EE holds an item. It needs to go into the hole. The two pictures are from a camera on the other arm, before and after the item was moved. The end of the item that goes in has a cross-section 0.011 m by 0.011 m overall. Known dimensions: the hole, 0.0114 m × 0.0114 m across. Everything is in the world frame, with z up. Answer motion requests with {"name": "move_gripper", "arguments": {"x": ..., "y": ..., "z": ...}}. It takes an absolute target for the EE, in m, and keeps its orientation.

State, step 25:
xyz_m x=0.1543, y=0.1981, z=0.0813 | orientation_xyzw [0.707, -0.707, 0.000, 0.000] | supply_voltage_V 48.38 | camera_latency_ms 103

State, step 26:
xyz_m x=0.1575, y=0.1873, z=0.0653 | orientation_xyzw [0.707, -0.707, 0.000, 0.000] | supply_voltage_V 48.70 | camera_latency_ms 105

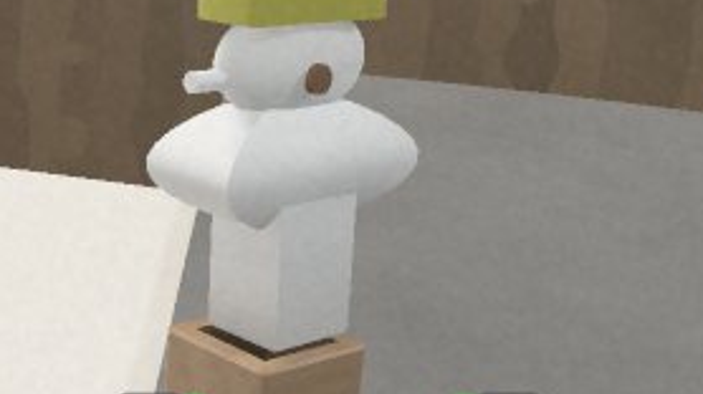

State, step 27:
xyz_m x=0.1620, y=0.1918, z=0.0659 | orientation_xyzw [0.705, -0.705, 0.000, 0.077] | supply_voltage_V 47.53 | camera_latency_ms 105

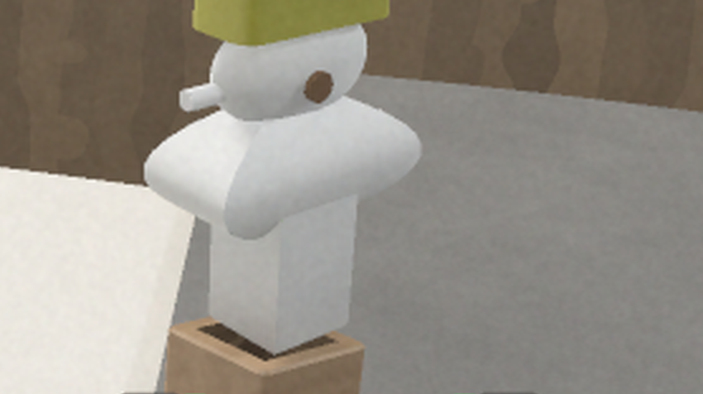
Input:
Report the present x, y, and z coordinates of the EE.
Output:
x=0.1620, y=0.1918, z=0.0659

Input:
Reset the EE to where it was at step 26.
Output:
{"name": "move_gripper", "arguments": {"x": 0.1575, "y": 0.1873, "z": 0.0653}}

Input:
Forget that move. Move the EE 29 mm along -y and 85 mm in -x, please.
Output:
{"name": "move_gripper", "arguments": {"x": 0.0770, "y": 0.1628, "z": 0.0659}}
